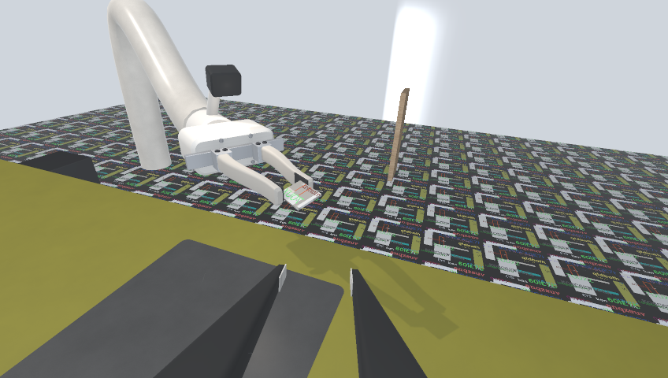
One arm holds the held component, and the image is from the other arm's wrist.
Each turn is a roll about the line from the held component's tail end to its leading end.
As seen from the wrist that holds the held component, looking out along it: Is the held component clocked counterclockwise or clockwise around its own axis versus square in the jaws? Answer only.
clockwise
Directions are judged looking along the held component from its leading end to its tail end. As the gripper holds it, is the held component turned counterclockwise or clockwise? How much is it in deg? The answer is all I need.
16 degrees counterclockwise
